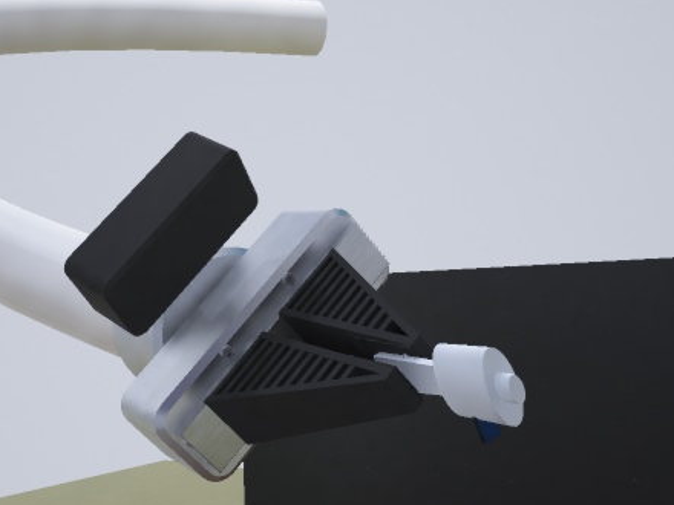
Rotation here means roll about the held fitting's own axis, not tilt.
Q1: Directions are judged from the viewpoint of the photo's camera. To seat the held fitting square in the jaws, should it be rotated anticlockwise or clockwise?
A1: anticlockwise
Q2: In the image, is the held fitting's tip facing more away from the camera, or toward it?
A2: toward
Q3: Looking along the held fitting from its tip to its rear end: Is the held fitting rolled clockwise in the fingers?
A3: yes
